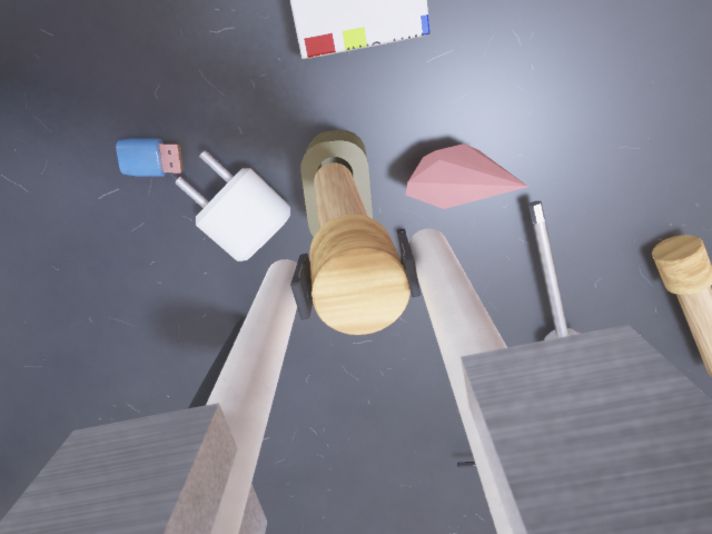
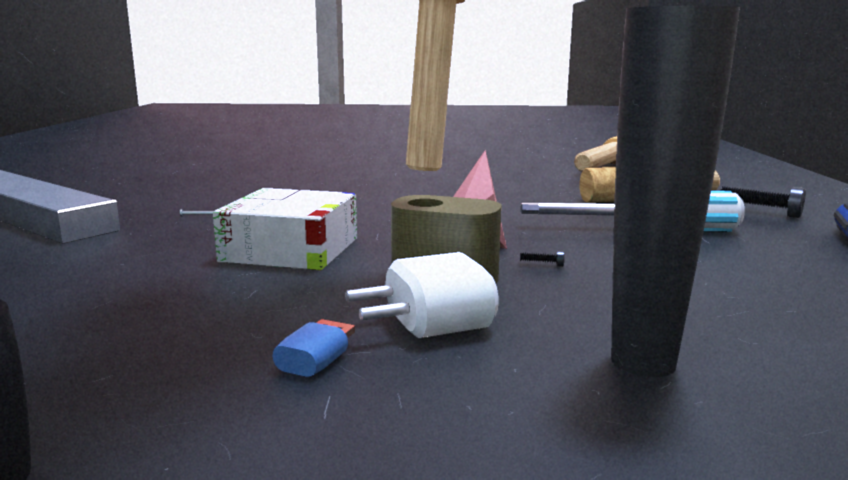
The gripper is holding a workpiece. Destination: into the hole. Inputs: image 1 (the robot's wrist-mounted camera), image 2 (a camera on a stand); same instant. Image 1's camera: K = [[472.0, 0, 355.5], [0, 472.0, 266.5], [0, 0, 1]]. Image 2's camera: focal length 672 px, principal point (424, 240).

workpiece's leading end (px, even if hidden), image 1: (333, 181)
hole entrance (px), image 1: (335, 175)
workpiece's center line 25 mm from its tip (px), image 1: (338, 199)
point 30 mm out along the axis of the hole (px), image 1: (332, 192)
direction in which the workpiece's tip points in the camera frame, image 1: [-0.11, -0.44, 0.89]
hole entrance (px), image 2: (425, 202)
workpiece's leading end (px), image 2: (423, 169)
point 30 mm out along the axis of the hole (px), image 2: (425, 136)
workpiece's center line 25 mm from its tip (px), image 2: (428, 112)
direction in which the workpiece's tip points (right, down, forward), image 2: [-0.09, 0.97, 0.21]
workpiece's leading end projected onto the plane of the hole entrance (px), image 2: (423, 202)
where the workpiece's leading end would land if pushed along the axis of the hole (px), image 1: (334, 173)

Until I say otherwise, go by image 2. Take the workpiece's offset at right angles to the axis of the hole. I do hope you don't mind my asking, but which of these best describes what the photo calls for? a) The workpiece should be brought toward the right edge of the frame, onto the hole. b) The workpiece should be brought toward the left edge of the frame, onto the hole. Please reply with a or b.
a

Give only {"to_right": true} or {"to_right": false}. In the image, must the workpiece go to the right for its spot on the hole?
{"to_right": true}

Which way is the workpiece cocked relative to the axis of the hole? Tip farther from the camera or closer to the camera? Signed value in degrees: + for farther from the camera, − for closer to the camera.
-4

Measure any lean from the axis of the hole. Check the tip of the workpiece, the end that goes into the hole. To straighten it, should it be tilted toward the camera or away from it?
Away from it

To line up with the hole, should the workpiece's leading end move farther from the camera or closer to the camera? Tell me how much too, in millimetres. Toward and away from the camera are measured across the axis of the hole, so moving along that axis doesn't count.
0 mm

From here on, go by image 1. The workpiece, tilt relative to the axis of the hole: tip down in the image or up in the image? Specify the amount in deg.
3° up

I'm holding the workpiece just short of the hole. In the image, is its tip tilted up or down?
Up
